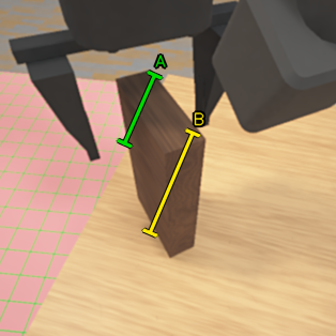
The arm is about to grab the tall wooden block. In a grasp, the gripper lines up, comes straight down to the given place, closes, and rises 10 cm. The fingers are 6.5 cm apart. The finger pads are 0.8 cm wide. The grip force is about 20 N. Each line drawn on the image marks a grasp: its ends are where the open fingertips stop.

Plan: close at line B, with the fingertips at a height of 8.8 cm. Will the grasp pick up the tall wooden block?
No.
